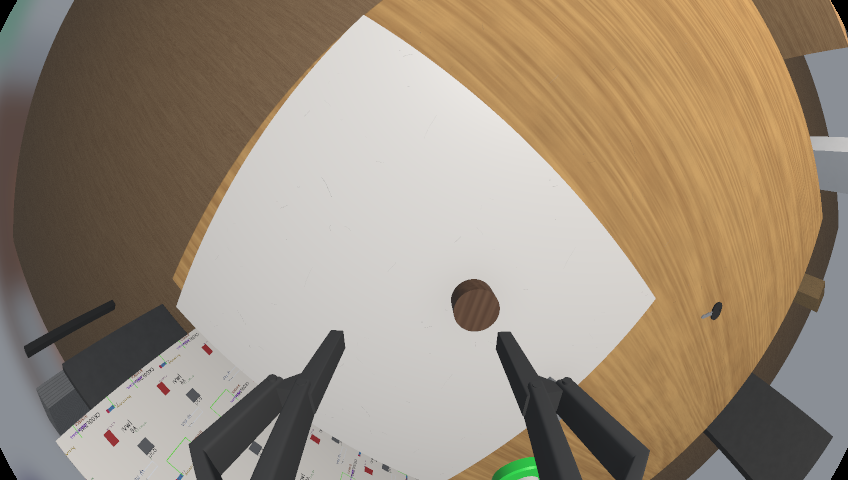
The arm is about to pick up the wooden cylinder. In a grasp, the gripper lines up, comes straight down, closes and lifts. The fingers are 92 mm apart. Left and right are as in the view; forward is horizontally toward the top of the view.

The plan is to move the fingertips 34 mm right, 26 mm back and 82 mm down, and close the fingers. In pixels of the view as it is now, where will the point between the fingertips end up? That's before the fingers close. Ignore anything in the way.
(460, 319)

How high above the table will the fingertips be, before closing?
13 mm

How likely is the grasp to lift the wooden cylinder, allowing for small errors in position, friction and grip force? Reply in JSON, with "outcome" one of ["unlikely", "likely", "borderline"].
{"outcome": "borderline"}
